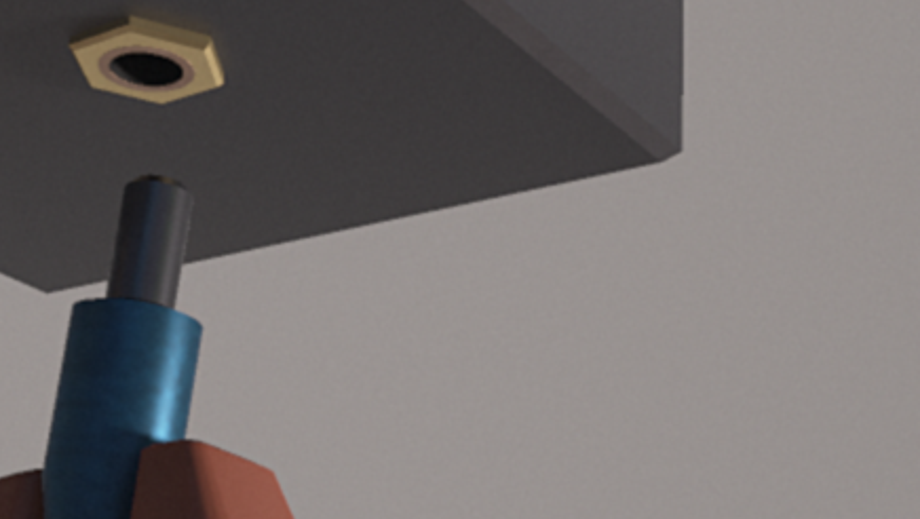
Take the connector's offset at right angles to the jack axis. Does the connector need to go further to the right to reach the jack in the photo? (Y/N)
N
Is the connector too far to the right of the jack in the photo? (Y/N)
Y
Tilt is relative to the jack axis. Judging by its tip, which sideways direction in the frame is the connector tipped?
Right
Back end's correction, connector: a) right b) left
a
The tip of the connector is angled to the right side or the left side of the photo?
It is angled to the right side.
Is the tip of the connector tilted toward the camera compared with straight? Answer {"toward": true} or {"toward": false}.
{"toward": true}
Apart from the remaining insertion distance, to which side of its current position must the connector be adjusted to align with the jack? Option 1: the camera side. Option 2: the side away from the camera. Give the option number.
2
